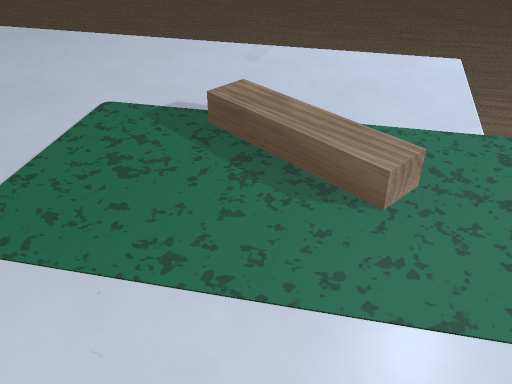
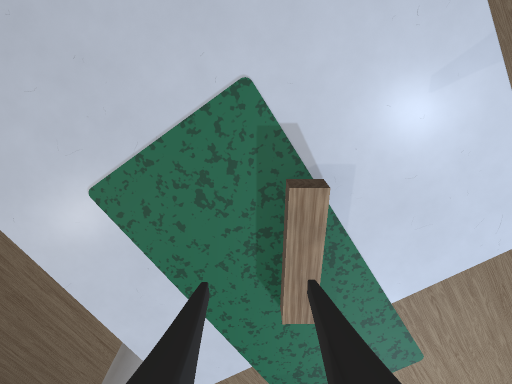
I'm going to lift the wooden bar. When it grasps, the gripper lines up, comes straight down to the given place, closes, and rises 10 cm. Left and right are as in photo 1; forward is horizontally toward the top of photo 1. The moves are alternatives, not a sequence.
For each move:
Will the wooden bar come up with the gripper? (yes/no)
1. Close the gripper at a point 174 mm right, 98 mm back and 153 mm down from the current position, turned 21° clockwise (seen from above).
no
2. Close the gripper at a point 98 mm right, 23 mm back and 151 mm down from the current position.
yes
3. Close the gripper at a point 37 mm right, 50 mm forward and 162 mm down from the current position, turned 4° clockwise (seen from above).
yes
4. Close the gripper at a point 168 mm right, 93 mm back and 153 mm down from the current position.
no
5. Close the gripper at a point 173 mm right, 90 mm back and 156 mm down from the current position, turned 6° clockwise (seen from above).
no
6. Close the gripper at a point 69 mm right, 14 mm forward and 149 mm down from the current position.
yes
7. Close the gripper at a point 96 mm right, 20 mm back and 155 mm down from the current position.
yes
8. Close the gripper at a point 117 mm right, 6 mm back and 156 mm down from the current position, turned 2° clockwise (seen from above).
no
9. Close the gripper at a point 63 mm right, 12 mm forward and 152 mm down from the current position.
yes
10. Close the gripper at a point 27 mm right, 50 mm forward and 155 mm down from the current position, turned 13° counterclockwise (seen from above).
no
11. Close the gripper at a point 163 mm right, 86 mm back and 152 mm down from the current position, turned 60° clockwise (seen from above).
no
